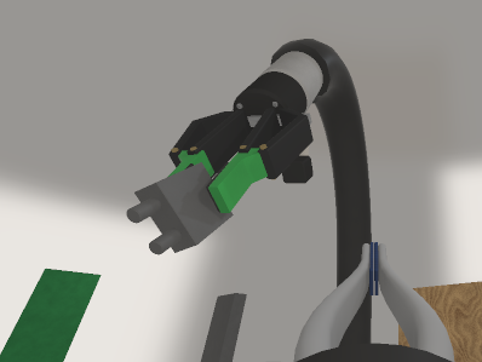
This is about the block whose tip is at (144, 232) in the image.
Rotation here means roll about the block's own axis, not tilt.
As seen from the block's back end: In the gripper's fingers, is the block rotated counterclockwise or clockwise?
clockwise

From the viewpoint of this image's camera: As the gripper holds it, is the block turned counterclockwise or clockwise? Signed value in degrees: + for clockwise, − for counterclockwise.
-20

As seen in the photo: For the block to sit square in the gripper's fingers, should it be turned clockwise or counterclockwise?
clockwise

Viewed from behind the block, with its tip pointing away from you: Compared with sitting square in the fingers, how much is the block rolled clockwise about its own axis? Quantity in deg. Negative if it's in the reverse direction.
20
